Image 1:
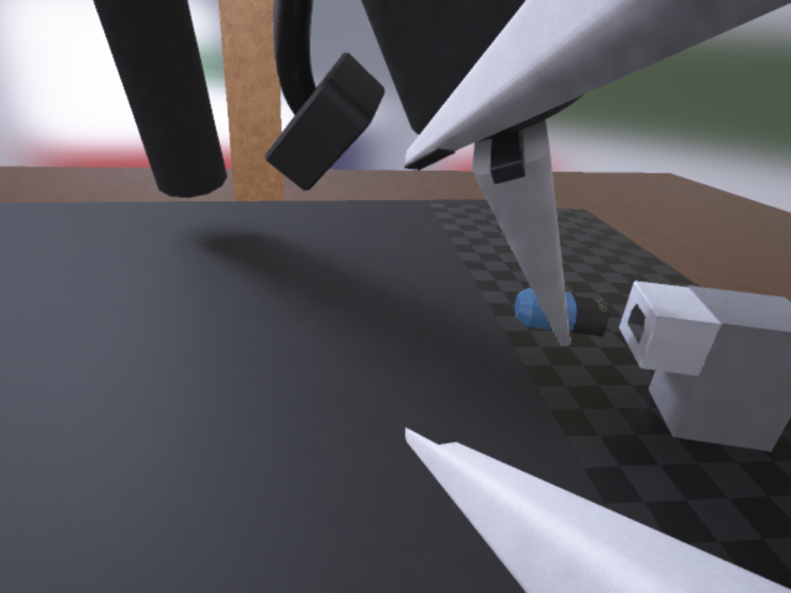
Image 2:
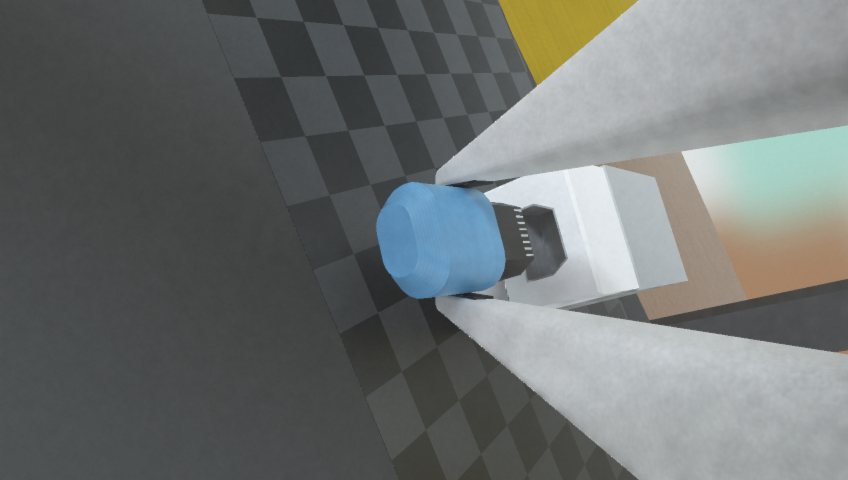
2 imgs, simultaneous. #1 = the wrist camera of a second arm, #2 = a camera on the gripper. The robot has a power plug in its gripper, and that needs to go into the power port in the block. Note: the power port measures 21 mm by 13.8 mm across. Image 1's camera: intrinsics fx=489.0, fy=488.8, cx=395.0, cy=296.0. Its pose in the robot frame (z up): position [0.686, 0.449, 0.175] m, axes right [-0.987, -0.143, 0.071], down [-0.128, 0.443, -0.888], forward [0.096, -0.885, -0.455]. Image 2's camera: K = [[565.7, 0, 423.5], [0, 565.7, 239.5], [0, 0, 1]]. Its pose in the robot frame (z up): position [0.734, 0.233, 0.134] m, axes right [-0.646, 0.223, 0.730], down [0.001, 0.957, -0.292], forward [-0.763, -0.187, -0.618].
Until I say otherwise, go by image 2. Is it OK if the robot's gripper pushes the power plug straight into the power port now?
Yes. It's lined up and straight, so push it straight in.
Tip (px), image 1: (602, 316)
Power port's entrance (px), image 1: (636, 321)
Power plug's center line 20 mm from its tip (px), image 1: (563, 311)
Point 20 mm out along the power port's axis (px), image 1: (597, 316)
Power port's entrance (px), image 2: (538, 240)
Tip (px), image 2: (507, 239)
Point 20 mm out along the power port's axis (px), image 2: (502, 240)
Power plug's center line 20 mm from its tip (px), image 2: (464, 239)
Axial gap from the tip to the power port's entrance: 1.76 cm
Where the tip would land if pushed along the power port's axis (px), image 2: (539, 239)
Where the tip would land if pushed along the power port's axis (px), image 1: (636, 320)
